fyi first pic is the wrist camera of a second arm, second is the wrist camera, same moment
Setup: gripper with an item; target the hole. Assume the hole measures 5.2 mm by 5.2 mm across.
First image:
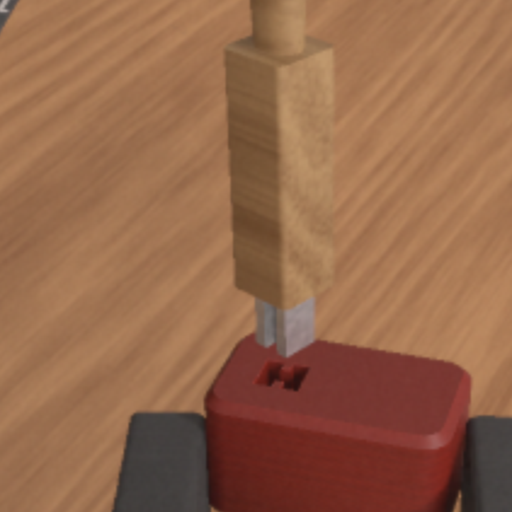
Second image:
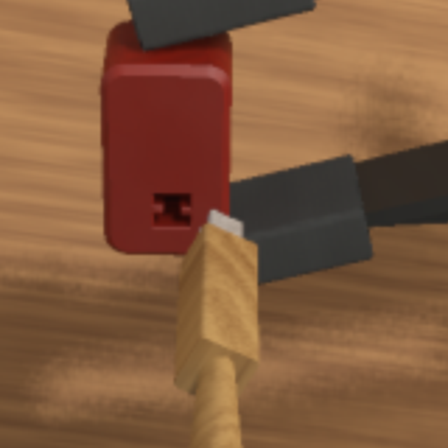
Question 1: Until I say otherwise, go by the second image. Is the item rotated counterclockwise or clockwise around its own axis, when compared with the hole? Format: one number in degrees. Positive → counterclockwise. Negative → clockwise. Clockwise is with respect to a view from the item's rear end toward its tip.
-27
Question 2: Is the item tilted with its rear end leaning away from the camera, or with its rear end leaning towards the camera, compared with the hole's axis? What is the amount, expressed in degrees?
Away, 1°
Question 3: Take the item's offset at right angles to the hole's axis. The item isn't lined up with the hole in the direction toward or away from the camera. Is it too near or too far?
Too near
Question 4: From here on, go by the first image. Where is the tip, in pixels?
x=285, y=342
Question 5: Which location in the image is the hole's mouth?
x=282, y=374
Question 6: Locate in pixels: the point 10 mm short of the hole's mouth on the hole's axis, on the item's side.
x=282, y=302
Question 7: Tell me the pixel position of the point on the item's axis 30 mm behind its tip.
x=279, y=88
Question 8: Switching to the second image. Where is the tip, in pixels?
x=219, y=228
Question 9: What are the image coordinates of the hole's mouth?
x=171, y=210
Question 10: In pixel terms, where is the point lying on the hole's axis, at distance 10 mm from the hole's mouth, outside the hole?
x=169, y=246
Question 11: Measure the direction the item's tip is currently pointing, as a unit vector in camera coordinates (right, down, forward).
[0.01, -0.60, 0.80]
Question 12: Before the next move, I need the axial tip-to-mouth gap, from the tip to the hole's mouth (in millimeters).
9.2 mm
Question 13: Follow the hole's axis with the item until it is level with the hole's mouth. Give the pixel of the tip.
x=219, y=196
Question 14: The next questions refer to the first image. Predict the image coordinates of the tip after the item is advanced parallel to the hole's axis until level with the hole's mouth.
x=285, y=410
